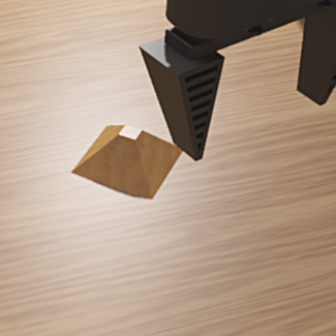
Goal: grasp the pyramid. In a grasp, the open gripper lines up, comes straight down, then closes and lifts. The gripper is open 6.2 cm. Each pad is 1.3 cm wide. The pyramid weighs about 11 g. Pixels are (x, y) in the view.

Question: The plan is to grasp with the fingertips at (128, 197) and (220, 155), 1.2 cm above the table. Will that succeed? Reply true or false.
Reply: false
